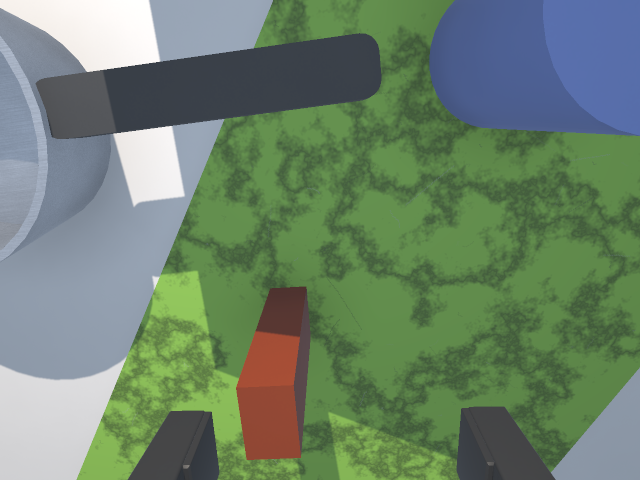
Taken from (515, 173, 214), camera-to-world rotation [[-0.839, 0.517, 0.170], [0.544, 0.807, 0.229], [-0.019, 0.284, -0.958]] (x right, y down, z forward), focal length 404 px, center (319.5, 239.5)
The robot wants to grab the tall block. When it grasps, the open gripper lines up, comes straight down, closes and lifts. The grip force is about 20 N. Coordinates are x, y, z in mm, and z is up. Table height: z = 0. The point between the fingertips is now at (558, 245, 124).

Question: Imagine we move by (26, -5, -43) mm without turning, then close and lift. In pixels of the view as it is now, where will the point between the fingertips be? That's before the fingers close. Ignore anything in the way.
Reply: (270, 376)

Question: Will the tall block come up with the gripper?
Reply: Yes.

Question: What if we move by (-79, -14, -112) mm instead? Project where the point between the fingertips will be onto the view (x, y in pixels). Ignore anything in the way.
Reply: (451, 181)
